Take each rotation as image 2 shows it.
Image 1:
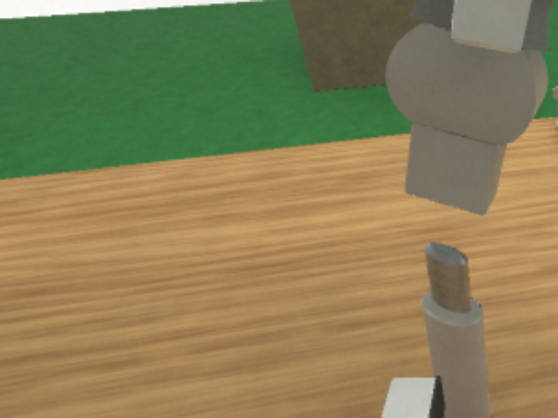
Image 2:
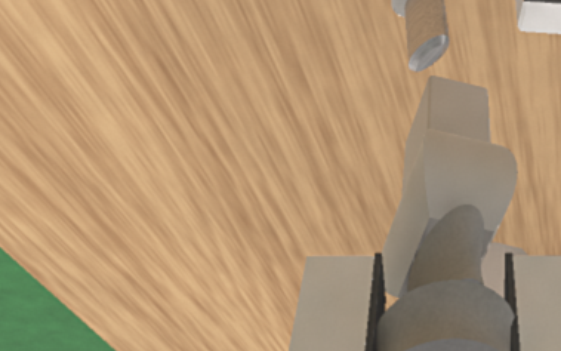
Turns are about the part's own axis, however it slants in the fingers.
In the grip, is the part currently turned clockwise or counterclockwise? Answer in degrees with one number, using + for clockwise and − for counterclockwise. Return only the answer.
18
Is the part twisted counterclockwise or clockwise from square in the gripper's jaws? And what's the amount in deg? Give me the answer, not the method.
18 deg clockwise
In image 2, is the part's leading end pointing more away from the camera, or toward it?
away
